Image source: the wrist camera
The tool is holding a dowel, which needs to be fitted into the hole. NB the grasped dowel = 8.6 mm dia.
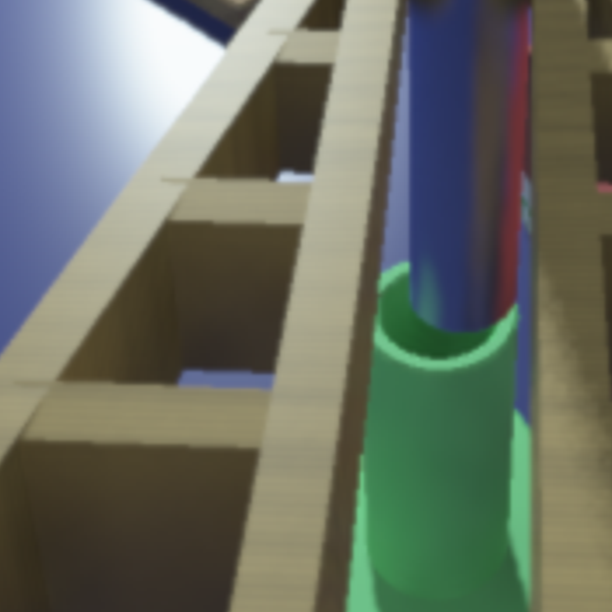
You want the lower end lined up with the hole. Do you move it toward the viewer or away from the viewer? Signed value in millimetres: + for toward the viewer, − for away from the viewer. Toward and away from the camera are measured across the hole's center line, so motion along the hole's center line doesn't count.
-9.7
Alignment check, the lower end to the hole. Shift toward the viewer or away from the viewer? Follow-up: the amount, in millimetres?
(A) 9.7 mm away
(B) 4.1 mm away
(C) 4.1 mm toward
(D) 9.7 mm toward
A
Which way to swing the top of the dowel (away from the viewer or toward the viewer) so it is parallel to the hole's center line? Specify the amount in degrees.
0 degrees
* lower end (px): (462, 291)
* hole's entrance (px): (439, 310)
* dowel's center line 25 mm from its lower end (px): (468, 37)
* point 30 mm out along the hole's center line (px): (441, 37)
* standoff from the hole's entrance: 12.3 mm
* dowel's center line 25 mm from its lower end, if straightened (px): (467, 37)
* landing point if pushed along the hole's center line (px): (460, 398)
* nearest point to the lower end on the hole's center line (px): (440, 206)
